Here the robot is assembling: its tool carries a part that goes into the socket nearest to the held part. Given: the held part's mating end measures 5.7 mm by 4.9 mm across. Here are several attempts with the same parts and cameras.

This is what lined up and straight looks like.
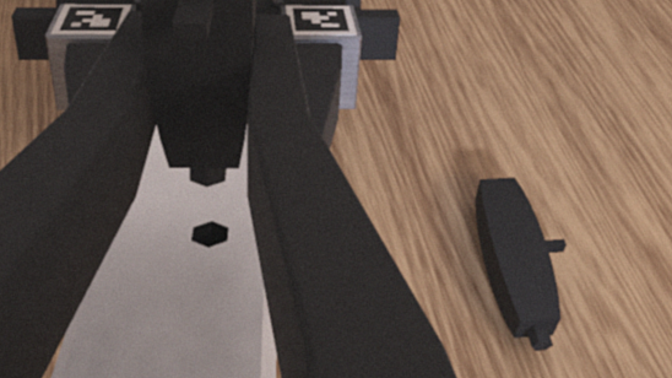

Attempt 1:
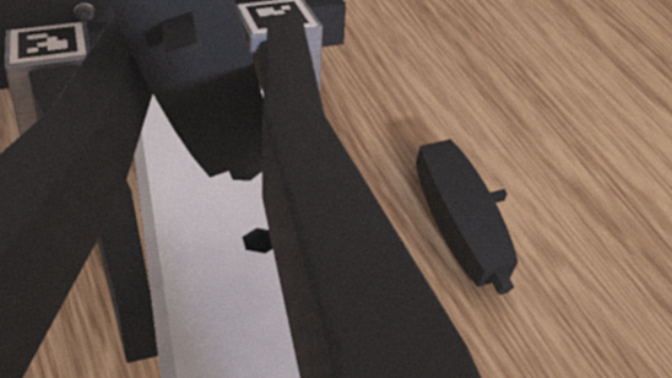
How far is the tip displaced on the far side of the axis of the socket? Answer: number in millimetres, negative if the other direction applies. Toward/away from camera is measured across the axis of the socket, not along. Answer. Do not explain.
0.9

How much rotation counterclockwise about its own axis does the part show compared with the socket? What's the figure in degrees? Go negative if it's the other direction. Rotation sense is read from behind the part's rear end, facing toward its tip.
-3.4

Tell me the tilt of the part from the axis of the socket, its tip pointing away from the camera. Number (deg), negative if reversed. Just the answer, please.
4.6

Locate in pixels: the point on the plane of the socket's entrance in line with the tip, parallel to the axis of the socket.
(250, 236)

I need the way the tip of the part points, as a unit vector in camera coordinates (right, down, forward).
[0.26, 0.79, 0.56]

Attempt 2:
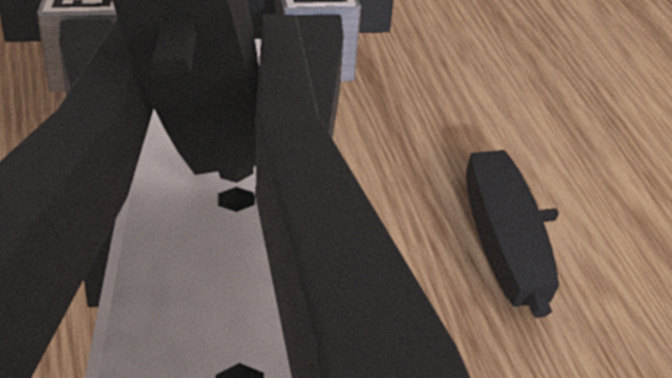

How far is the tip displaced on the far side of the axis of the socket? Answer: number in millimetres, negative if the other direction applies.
2.2

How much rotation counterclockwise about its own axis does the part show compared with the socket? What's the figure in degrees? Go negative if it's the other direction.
-3.8

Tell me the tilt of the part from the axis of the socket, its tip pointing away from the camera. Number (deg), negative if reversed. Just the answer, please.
7.4

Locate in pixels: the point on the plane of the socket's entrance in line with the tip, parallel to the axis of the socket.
(237, 189)

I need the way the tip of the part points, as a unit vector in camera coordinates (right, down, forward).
[0.17, 0.79, 0.59]

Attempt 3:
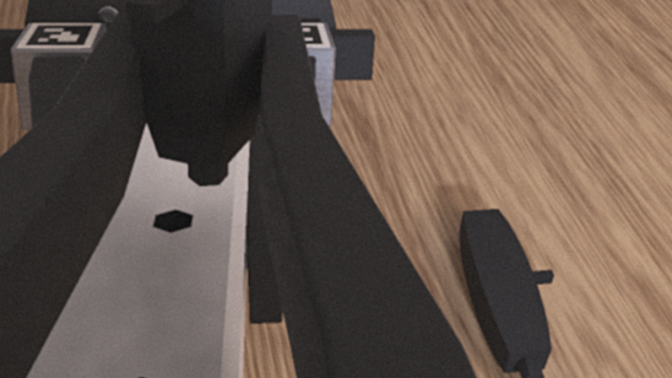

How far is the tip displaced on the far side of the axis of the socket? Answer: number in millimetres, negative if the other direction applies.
2.0

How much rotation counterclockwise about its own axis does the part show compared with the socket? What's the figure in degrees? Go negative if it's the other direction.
-22.6

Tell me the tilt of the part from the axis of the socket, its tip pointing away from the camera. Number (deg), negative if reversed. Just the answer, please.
2.6

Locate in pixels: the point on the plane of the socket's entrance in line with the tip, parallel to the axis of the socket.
(209, 211)

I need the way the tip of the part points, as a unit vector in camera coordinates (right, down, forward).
[-0.03, 0.91, 0.42]

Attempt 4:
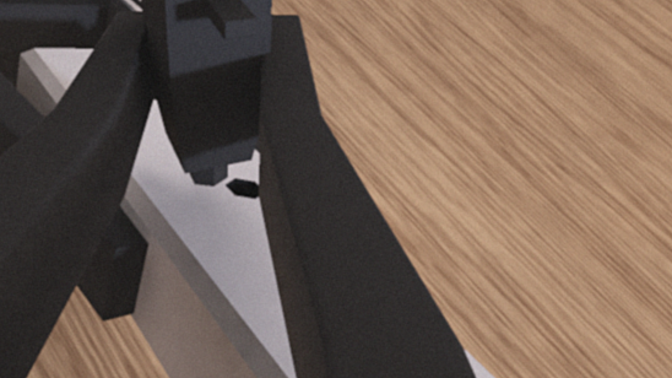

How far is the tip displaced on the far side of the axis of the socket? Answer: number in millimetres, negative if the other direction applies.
-4.2

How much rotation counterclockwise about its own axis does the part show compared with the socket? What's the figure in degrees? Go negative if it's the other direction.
-10.8

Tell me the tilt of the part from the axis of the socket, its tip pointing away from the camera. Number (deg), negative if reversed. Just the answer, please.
7.9

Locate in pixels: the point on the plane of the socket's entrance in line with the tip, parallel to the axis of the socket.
(204, 194)

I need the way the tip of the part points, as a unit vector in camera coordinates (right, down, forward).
[-0.04, 0.88, 0.47]

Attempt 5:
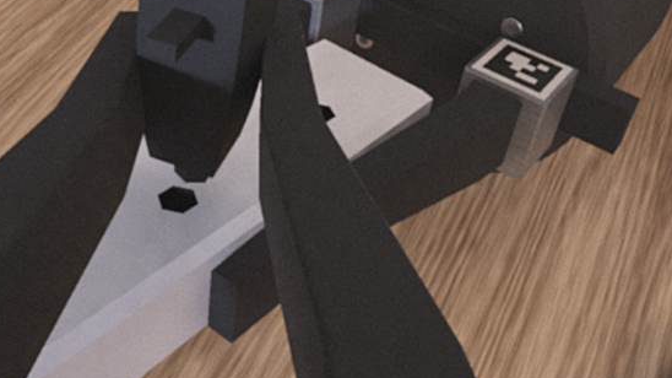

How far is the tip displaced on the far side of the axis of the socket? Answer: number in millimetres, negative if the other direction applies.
2.1

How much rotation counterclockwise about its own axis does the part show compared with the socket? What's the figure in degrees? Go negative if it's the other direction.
22.5

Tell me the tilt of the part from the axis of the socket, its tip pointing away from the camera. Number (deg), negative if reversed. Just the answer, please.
1.7

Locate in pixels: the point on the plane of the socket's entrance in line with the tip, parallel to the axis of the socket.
(192, 190)

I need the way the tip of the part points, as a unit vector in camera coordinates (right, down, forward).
[-0.17, 0.81, 0.56]

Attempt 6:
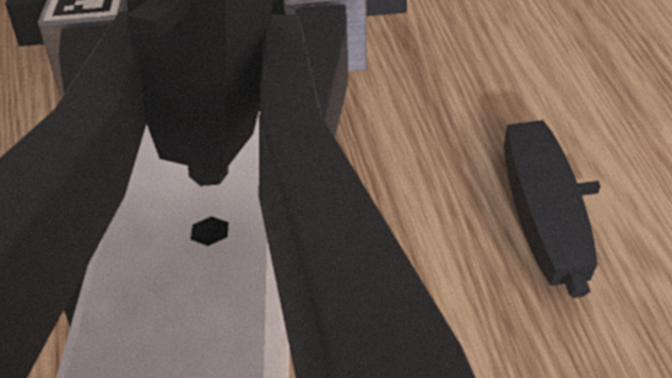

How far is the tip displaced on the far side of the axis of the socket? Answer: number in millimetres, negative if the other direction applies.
3.9

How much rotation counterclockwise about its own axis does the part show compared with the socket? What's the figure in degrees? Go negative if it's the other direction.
-20.6

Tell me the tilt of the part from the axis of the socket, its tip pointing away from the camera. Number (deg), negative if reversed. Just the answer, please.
-3.6

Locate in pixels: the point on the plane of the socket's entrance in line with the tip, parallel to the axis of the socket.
(214, 210)

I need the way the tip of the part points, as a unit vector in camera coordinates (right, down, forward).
[-0.04, 0.88, 0.47]

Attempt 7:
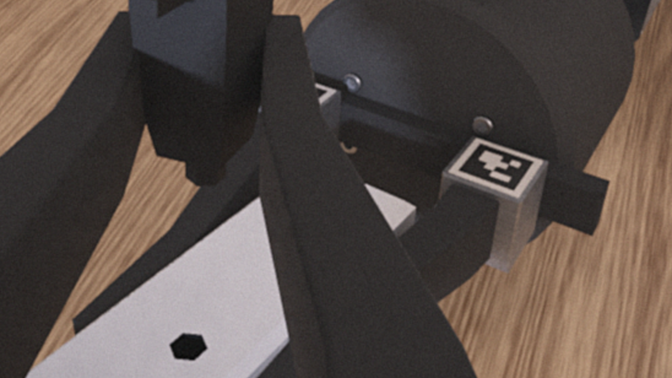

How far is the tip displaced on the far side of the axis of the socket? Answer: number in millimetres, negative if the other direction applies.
2.1

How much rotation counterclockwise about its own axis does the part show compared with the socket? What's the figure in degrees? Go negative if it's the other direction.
15.3

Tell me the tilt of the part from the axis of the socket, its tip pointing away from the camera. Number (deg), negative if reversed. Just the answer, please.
-4.4

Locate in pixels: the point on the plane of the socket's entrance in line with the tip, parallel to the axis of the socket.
(210, 334)

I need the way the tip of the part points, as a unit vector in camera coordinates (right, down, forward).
[-0.05, 0.91, 0.40]
